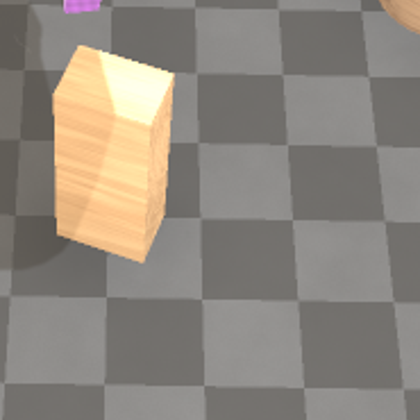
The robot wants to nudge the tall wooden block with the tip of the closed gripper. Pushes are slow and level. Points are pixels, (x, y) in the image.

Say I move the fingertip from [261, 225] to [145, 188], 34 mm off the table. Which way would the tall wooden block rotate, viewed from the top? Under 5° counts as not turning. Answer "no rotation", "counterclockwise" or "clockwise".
no rotation
